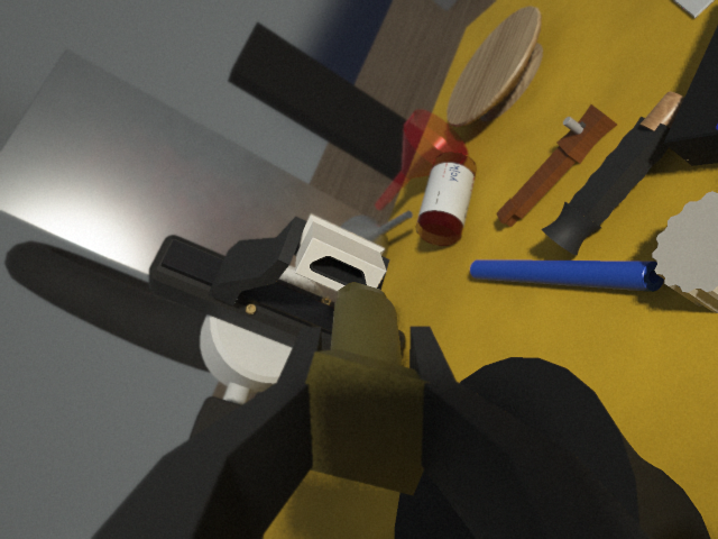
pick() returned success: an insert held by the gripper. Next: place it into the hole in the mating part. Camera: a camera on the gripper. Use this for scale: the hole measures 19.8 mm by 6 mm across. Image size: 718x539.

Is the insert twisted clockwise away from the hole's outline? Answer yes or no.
No
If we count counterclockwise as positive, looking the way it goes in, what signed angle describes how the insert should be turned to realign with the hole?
-10°
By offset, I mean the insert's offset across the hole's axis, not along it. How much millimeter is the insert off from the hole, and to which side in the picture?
7 mm to the right
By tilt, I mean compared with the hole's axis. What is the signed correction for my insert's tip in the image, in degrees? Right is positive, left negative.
-5°
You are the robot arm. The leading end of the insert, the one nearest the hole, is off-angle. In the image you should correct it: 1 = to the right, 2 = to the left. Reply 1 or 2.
2
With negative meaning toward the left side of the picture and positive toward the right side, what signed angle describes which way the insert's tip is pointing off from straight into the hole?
+5°
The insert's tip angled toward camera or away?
away
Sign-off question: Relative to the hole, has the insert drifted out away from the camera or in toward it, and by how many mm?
Out away from the camera, 6 mm
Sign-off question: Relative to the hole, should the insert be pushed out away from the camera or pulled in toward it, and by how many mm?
In toward the camera, 6 mm
